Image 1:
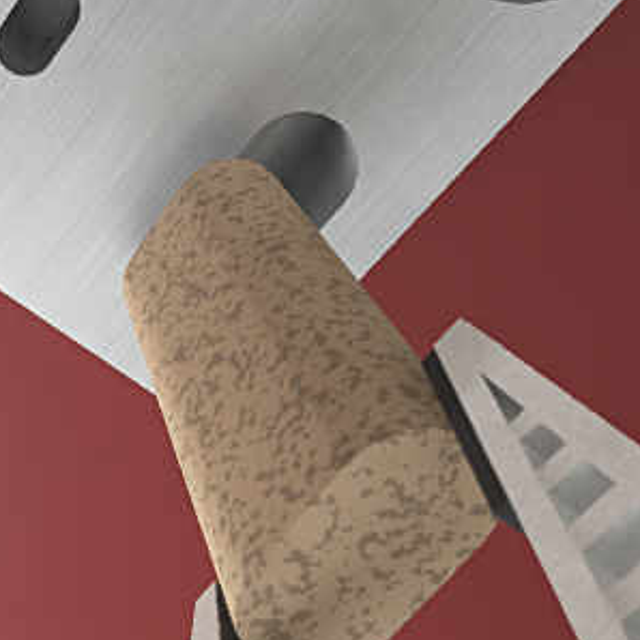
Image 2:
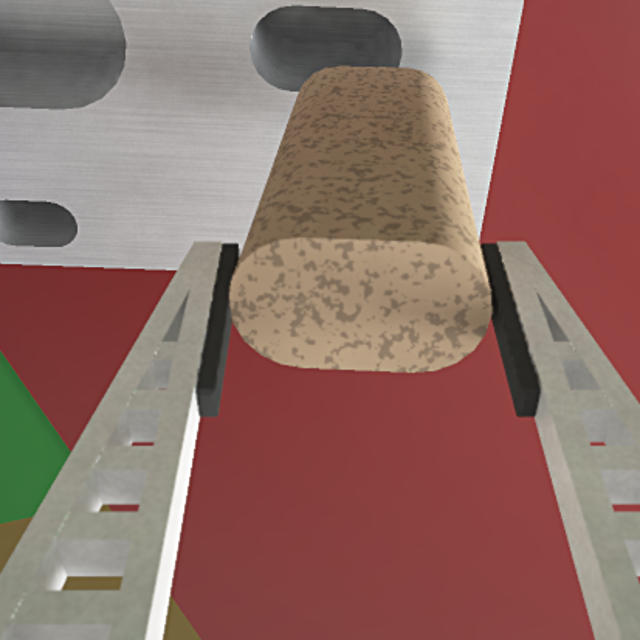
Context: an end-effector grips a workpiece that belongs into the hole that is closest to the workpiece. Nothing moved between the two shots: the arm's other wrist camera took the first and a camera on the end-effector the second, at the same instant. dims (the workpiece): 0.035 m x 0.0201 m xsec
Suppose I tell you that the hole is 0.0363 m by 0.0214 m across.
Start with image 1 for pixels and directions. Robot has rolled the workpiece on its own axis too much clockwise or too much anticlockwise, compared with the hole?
anticlockwise
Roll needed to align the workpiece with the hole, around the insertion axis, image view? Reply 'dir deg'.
cw 2.7
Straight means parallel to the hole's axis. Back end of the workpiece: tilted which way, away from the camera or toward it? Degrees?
Away from the camera, 3.7°
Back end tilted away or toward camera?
away
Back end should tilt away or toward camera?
toward
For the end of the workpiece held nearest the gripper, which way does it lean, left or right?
right
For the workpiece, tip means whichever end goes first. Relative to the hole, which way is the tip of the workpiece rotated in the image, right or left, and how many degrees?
Left, 8.5 degrees
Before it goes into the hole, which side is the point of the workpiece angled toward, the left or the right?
It's angled toward the left.
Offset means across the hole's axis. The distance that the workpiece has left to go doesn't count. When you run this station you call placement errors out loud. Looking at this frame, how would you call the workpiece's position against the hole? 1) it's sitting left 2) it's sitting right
1
